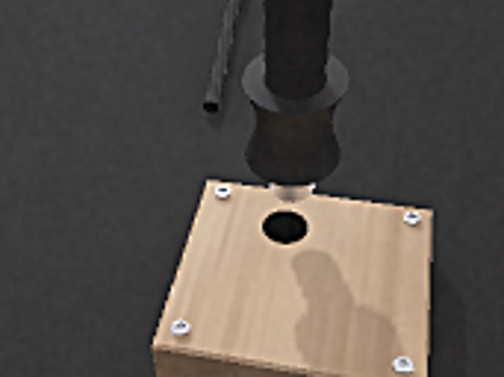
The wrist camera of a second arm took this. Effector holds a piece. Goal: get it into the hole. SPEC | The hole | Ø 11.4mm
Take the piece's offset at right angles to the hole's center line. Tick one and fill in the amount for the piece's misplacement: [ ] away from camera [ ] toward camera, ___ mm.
Away from camera, 4.6 mm
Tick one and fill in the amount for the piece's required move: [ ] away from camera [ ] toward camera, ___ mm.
Toward camera, 4.6 mm
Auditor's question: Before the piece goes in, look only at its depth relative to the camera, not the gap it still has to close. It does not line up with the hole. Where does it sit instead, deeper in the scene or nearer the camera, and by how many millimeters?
Deeper in the scene, 4.6 mm
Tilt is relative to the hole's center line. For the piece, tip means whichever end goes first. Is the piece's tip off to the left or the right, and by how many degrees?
The right, 2°
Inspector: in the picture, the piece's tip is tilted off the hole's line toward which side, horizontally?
Right
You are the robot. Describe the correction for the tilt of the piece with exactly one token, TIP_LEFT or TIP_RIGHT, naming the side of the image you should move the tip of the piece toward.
TIP_LEFT
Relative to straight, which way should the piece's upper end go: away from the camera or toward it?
Its upper end should go away from the camera.
